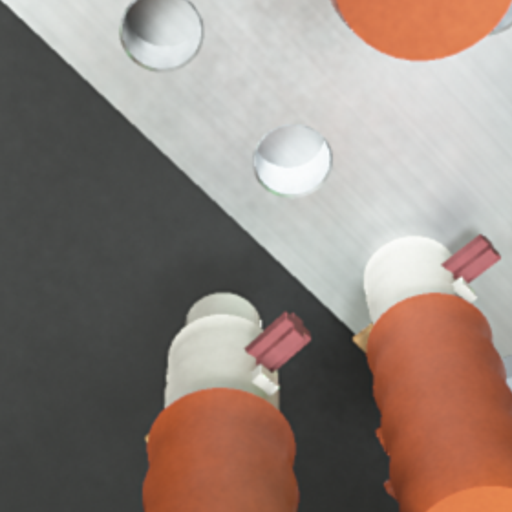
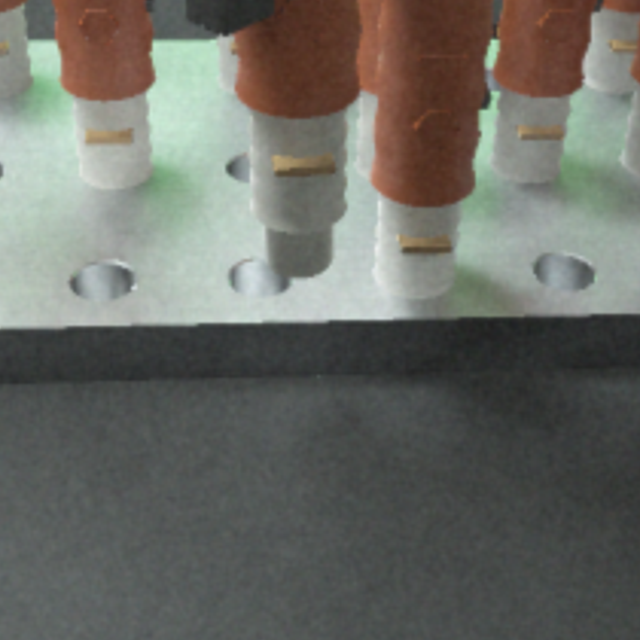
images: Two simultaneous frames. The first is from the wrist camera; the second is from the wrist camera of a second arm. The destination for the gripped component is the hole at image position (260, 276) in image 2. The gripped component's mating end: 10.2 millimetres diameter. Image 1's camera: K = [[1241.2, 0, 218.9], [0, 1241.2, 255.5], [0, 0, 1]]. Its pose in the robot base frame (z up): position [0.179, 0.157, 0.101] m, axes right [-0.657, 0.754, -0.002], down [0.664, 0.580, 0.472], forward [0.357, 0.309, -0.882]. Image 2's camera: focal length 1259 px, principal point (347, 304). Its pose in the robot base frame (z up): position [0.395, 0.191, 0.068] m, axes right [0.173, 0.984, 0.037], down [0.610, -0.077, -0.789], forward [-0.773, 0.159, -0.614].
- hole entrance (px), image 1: (292, 161)
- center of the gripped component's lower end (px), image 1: (223, 324)
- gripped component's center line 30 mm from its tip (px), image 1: (221, 457)
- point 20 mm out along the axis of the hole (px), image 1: (300, 225)
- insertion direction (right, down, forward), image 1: [0.00, -0.47, 0.88]
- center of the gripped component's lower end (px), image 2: (299, 259)
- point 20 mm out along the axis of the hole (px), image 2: (260, 175)
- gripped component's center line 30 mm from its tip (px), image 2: (297, 77)
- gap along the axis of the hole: 16.8 mm
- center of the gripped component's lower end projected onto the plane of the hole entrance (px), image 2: (297, 346)
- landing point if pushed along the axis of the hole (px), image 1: (223, 264)
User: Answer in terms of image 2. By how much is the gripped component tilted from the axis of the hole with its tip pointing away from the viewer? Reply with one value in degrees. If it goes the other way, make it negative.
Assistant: 0
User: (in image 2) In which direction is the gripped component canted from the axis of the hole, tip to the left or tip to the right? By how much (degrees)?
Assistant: right, 1°
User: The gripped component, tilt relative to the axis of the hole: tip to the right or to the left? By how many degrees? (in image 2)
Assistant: right, 1°
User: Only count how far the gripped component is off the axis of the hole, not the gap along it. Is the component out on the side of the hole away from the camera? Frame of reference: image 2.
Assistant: No
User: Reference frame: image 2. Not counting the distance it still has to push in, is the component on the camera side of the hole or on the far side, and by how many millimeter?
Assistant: On the camera side, 18.2 mm.
